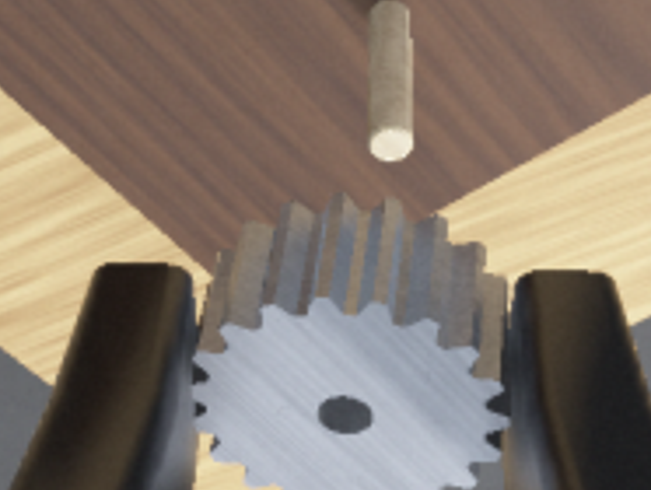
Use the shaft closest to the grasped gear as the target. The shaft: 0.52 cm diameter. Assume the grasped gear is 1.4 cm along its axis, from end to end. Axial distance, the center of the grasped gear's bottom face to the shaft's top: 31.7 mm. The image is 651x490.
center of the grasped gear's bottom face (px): [359, 311]
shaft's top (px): [390, 145]
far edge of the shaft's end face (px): [389, 162]
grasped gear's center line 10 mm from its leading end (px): [349, 384]
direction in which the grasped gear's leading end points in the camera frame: [0.12, -0.72, 0.68]
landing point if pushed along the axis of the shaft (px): [362, 114]
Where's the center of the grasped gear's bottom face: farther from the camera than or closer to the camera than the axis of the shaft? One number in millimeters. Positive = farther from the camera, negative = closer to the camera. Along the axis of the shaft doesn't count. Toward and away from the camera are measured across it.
-4.5
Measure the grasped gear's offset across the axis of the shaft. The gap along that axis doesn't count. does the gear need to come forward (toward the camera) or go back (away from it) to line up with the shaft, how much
back, 4.5 mm
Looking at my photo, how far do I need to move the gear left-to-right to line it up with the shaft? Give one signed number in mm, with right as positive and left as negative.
+3.2 mm
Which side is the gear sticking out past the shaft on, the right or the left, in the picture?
left
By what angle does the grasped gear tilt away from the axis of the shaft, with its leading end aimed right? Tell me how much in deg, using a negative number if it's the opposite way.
5
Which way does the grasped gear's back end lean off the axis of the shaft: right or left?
left
